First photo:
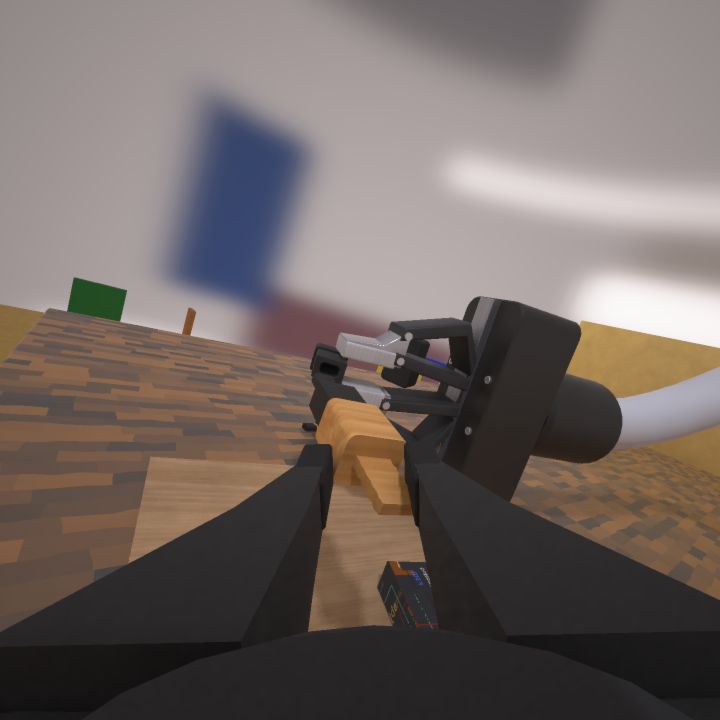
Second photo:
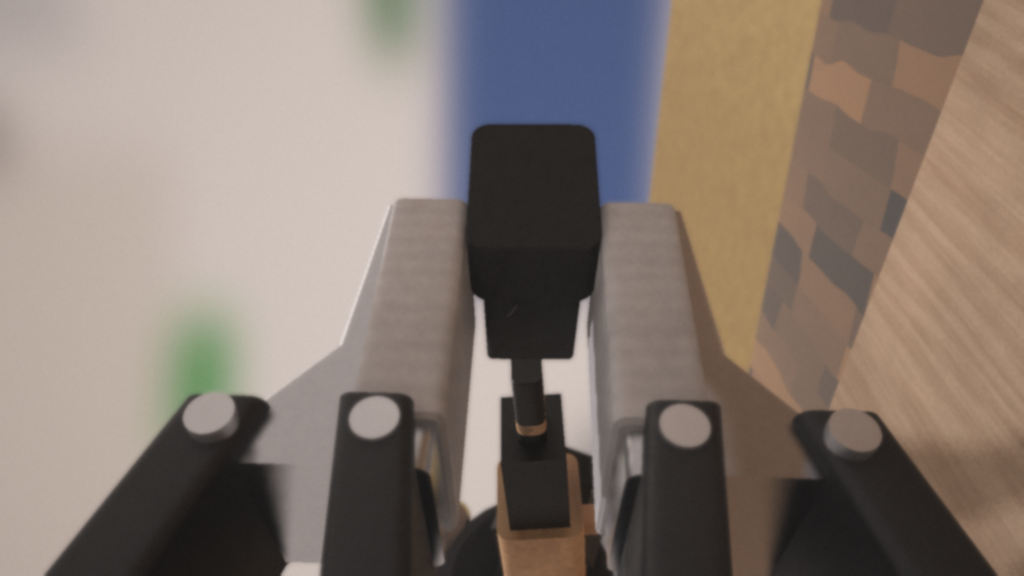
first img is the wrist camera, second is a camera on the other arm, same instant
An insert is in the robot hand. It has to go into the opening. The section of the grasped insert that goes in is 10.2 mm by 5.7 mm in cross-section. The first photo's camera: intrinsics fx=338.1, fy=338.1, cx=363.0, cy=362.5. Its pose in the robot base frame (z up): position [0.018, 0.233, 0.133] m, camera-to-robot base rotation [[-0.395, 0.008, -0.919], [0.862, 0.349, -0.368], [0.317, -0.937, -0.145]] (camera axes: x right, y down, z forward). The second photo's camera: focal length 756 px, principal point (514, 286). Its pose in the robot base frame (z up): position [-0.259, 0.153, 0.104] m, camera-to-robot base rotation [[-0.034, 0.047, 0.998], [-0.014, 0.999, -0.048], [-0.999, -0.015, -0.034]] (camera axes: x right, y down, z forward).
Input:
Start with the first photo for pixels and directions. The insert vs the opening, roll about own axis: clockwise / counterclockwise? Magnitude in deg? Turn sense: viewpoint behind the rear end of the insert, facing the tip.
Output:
2° clockwise

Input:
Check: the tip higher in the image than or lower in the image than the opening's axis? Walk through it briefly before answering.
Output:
Tip at (322, 379), opening at (329, 370)
Gap along the axis ≈ 23.9 mm
Pushed straight in, it lands at (322, 367)
Its miss has a component of 2.7 px up in the image
Scale that way ≈ 1.79 px/mm
Offset = 2.7 / 1.79 = 1.5 mm
Answer: higher

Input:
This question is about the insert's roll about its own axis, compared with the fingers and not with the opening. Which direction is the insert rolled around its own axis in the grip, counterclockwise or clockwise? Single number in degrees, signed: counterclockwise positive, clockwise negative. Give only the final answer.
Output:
-24

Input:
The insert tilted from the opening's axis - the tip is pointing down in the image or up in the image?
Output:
up

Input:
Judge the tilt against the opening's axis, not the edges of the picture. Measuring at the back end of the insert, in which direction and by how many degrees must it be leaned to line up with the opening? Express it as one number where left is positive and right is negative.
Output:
+15°

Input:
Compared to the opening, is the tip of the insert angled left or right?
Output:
Left.

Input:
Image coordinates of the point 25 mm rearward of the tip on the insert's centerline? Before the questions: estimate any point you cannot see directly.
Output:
(337, 404)

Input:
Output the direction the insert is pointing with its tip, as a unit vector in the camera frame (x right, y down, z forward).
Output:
[-0.35, -0.37, 0.86]

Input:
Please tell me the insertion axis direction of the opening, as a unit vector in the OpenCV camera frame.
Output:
[-0.10, -0.23, 0.97]

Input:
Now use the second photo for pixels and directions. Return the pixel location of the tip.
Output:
(526, 364)

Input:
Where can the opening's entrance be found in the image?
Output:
(530, 311)

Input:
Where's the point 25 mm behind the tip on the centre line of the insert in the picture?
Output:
(534, 452)

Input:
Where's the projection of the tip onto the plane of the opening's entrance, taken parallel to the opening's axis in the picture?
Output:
(527, 291)
